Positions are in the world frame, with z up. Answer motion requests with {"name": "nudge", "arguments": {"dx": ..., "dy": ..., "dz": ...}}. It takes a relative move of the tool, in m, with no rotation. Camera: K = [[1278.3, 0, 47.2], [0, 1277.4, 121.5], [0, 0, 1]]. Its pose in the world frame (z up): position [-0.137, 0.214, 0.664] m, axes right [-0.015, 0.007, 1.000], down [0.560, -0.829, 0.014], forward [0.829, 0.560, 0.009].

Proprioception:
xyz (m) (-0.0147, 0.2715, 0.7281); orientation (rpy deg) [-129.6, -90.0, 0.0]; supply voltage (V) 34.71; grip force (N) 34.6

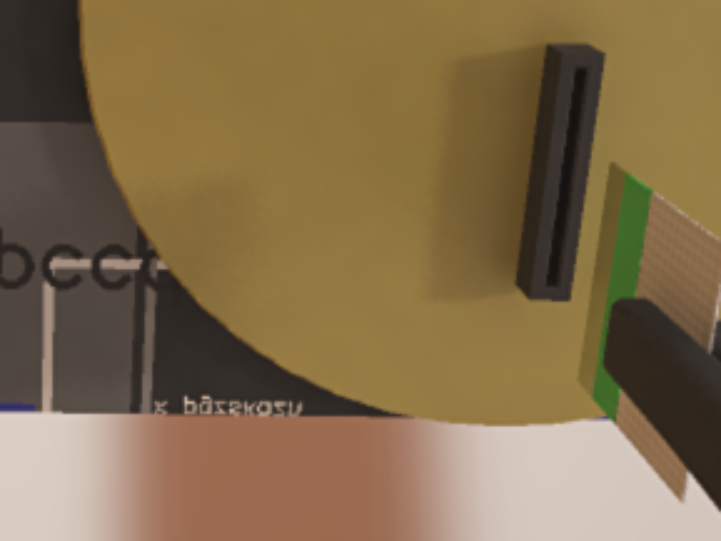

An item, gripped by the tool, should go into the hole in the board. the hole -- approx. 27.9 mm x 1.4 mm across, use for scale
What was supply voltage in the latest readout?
34.71 V
